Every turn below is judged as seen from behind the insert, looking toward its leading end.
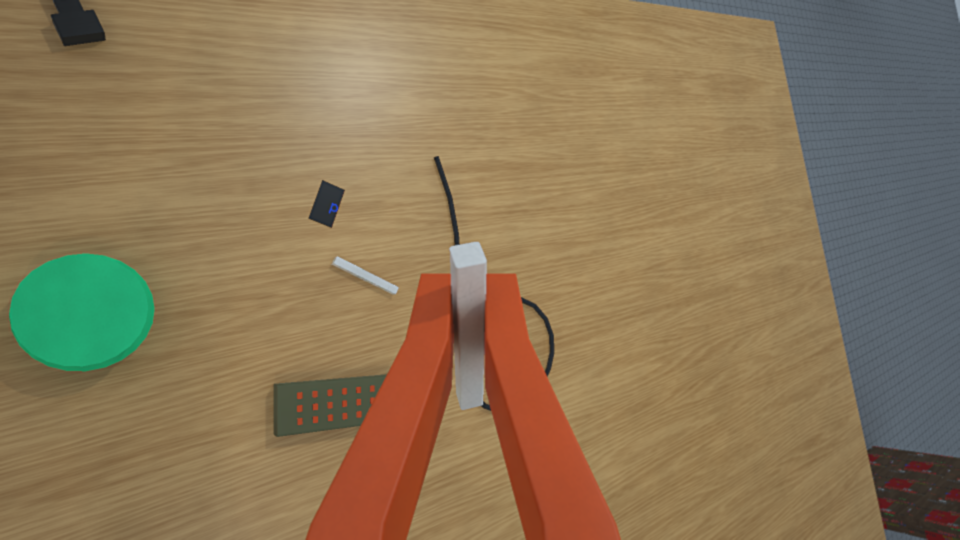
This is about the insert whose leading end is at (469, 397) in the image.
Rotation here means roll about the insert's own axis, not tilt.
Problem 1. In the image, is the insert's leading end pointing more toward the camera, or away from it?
away

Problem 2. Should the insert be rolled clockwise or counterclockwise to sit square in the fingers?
clockwise

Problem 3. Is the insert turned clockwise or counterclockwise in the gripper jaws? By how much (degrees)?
counterclockwise, 15.7 degrees
